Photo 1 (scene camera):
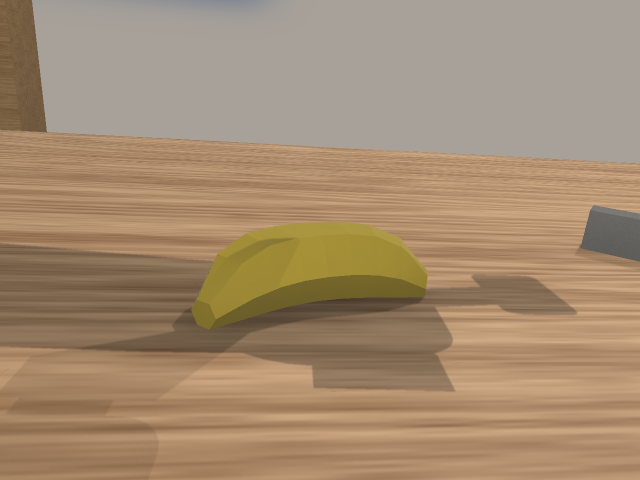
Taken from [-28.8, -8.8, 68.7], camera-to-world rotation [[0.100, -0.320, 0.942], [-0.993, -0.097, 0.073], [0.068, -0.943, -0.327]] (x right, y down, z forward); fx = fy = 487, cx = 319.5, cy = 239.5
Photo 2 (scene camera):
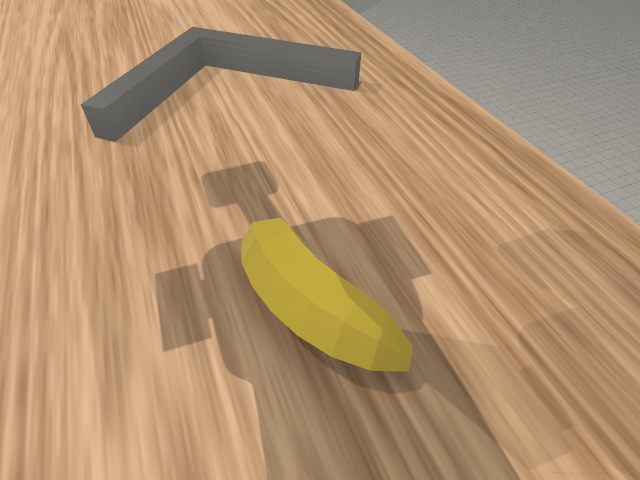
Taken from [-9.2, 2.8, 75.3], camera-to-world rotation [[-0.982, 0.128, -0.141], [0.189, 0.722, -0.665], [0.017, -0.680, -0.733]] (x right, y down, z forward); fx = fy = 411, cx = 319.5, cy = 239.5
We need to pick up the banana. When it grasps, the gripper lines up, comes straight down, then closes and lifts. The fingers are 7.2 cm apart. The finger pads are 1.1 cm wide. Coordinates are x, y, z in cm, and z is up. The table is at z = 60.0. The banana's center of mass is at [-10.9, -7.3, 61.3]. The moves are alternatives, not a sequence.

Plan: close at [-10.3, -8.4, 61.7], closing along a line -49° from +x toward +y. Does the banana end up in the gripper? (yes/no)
no

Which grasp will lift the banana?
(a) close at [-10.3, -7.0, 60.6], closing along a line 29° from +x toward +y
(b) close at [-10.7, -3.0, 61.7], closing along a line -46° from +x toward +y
(a)

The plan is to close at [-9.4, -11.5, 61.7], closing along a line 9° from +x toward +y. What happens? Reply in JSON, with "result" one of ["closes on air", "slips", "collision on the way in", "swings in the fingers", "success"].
{"result": "slips"}

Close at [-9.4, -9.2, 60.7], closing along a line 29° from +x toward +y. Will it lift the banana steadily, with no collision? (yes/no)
yes
